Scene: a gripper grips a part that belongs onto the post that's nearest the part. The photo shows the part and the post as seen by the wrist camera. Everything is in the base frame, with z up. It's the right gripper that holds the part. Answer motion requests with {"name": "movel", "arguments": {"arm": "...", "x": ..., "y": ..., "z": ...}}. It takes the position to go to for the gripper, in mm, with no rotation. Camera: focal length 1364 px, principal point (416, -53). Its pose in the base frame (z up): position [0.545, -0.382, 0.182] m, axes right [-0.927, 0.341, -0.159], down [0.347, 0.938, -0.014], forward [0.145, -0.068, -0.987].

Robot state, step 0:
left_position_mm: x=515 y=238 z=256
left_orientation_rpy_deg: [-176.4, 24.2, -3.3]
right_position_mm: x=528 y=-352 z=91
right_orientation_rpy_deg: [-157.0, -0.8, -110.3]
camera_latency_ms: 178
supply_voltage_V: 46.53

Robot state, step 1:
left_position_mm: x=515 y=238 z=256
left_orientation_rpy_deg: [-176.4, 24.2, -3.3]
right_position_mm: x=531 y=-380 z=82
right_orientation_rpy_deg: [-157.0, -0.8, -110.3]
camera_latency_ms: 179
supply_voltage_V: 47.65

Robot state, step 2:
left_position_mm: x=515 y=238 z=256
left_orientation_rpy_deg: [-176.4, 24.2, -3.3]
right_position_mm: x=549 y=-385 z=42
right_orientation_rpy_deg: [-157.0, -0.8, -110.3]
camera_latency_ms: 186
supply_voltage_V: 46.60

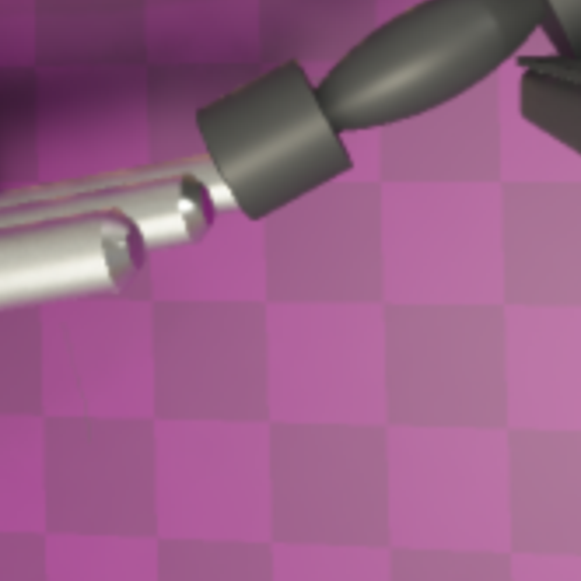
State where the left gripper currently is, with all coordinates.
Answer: x=515 y=238 z=256
